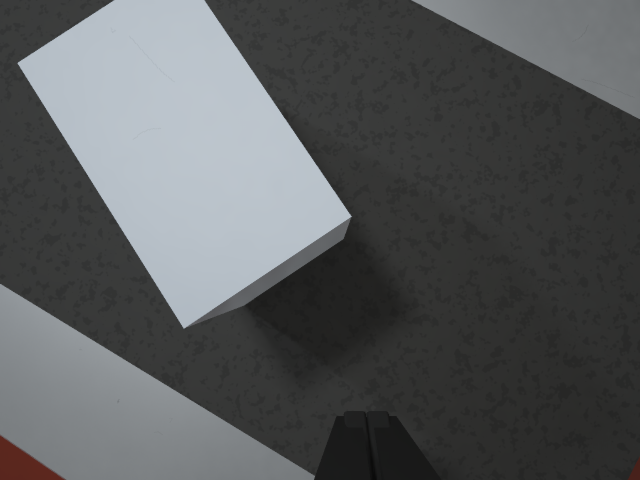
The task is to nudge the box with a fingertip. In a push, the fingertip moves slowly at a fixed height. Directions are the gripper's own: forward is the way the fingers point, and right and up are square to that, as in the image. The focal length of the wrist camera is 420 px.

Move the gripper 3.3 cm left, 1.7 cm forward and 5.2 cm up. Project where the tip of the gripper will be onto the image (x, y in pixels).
[260, 248]

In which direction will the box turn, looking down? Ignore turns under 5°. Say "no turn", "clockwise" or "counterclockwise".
no turn

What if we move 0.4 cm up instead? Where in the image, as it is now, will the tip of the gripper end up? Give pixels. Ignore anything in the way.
[365, 411]
